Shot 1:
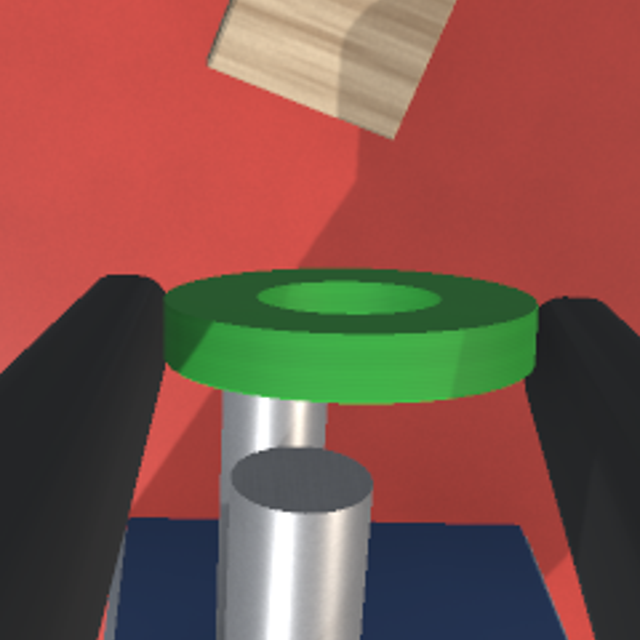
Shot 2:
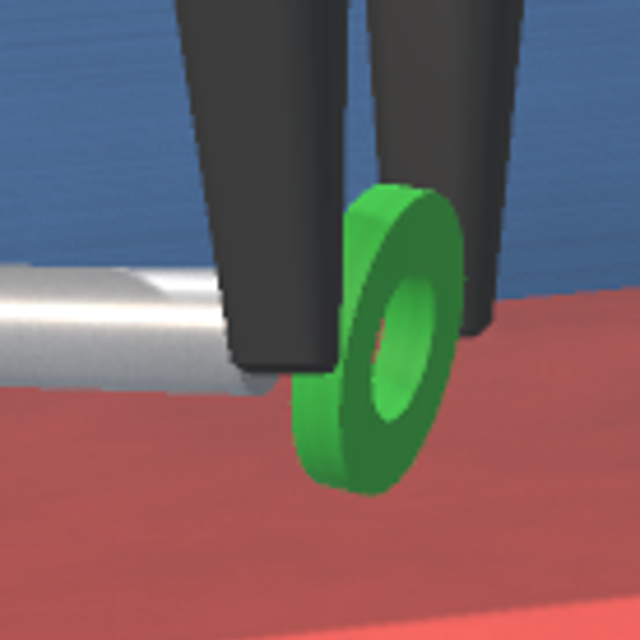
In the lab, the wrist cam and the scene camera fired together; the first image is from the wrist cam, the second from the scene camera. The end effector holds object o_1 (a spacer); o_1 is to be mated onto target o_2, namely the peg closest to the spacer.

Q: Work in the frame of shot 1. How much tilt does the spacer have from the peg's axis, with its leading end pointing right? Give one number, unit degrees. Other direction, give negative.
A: 2
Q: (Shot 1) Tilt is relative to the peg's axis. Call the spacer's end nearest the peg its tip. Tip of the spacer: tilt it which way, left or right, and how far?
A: 2° to the left
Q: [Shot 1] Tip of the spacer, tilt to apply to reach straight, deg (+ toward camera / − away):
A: -10°
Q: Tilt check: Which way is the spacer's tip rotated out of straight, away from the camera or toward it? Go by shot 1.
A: The tip is rotated 10° toward the camera.
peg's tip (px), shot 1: [301, 478]
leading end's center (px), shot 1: [347, 358]
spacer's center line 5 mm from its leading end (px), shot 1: [348, 311]
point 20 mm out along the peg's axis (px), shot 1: [311, 310]
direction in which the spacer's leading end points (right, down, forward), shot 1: [0.00, 0.97, 0.25]
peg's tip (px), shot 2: [261, 333]
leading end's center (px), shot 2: [355, 334]
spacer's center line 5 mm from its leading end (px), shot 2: [391, 342]
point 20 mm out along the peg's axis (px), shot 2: [404, 338]
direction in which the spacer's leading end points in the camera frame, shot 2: [-0.90, -0.24, 0.36]
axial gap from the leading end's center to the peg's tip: 15.0 mm
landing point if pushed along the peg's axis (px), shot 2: [247, 331]
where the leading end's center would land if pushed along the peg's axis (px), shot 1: [338, 483]
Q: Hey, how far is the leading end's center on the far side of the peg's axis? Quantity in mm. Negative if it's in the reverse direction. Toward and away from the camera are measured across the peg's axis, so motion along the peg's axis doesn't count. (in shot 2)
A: -4.1
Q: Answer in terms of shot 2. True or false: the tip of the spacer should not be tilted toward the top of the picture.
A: True
